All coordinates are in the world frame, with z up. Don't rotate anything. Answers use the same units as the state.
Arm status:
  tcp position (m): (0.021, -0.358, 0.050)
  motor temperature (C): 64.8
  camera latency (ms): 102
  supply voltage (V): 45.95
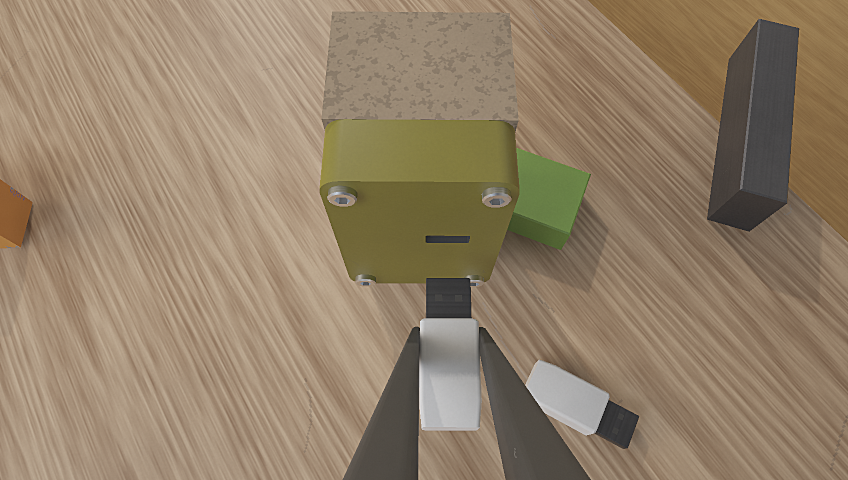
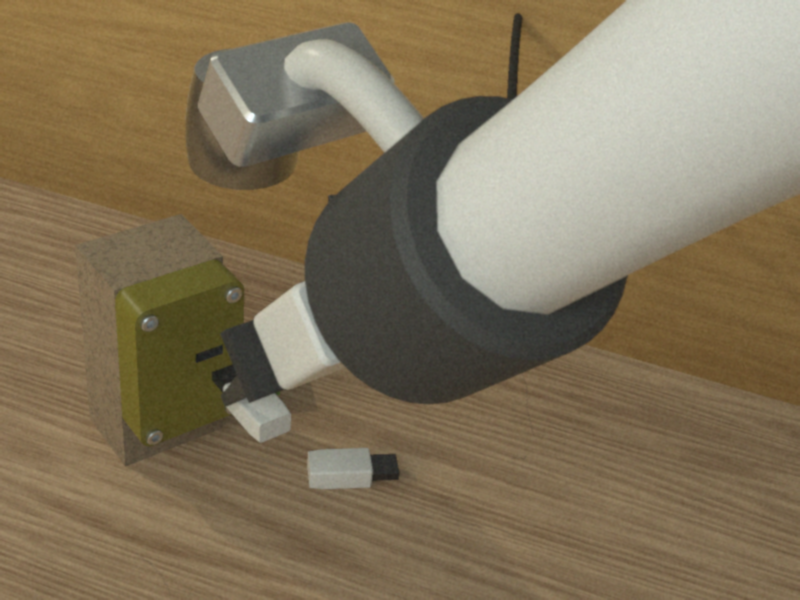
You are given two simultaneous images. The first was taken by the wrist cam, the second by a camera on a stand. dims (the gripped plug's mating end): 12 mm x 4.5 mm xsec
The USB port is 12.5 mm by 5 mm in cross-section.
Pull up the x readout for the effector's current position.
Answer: 0.021 m

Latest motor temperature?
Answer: 64.8 C

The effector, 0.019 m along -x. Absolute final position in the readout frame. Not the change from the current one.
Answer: (0.002, -0.358, 0.050)
